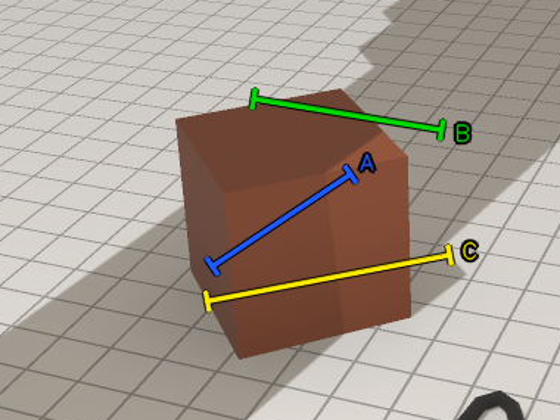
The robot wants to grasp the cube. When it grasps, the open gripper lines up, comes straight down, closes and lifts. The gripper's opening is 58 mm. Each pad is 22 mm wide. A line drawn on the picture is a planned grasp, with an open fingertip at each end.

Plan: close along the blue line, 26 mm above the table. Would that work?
No
